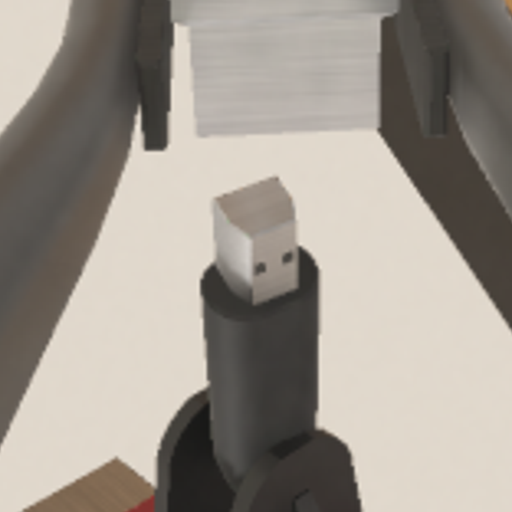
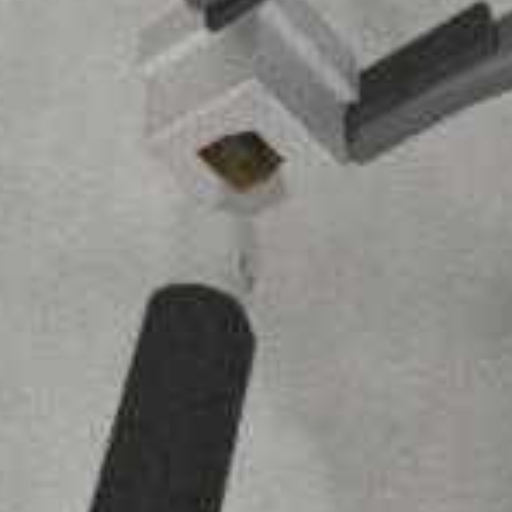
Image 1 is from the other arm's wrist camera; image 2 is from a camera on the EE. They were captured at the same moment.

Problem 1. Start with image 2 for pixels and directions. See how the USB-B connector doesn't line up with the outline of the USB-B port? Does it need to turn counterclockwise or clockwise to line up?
counterclockwise
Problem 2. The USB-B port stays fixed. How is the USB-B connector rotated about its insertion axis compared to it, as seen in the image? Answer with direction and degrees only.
clockwise 24 degrees
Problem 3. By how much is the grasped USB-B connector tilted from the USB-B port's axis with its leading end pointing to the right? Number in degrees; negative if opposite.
+8
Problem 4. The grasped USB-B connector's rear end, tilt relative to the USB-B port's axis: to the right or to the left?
left
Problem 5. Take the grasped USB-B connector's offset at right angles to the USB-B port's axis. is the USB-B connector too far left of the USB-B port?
yes
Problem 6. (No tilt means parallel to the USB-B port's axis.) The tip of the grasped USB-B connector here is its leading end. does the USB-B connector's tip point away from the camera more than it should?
no
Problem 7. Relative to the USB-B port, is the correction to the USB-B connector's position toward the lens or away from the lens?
Away from the lens
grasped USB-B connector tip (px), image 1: [258, 206]
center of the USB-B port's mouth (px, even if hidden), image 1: [283, 88]
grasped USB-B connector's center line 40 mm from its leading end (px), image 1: [264, 412]
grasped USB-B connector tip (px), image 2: [225, 231]
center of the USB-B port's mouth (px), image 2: [242, 159]
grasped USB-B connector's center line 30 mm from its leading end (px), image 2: [165, 470]
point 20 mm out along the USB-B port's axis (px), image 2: [236, 283]
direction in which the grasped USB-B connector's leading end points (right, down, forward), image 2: [0.26, -0.77, 0.58]
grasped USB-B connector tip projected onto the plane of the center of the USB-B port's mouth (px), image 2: [230, 142]
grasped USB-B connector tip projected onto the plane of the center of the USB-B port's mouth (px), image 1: [253, 92]
